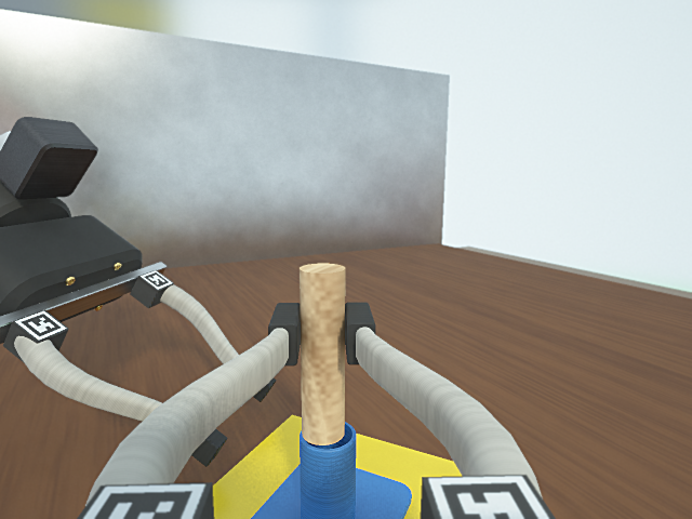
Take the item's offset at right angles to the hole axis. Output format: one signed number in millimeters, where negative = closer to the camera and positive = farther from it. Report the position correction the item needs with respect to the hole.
15.3

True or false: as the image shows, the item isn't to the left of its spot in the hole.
False

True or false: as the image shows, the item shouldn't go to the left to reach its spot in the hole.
True

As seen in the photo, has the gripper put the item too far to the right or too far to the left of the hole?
It has put it too far to the left.
